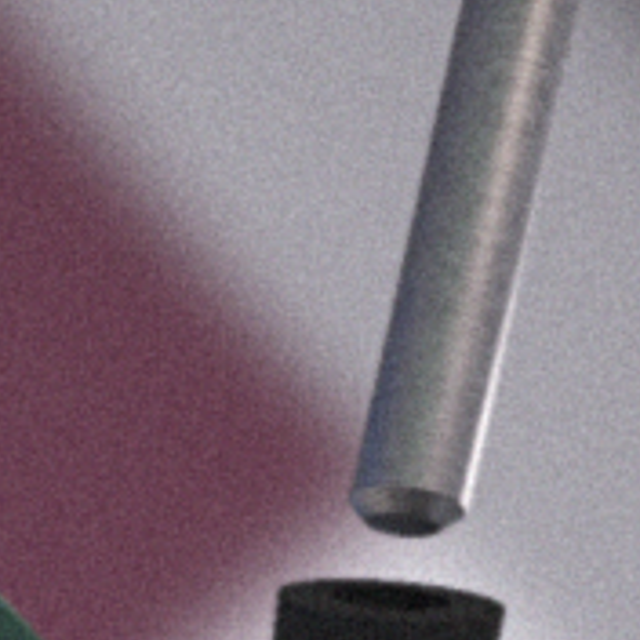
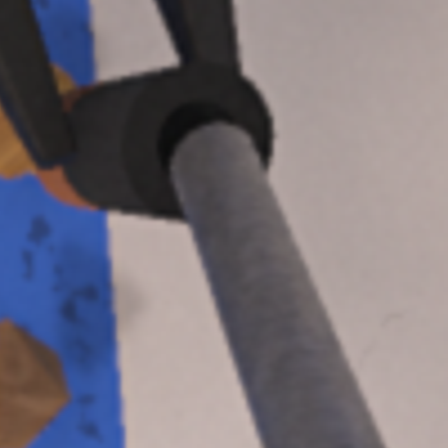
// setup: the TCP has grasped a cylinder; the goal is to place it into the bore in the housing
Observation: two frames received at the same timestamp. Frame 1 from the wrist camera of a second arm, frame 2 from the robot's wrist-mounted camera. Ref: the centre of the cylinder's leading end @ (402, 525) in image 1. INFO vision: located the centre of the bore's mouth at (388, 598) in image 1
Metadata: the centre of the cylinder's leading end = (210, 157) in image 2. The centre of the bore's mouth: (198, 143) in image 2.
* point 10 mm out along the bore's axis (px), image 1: (409, 466)
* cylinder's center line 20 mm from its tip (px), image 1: (458, 278)
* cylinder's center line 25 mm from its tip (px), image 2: (256, 275)
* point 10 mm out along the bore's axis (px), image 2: (226, 142)
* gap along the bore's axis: 5 mm
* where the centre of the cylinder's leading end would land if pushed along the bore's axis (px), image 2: (195, 157)
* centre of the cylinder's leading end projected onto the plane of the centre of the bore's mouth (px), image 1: (391, 594)

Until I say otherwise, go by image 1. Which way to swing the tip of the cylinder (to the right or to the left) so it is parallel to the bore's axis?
right

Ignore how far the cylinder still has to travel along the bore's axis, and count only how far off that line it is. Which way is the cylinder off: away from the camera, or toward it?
away

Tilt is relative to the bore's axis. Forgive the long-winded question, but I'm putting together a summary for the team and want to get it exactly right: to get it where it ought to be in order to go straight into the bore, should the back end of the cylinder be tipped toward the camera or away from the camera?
Toward

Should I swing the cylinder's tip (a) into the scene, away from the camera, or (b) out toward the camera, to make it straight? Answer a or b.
a
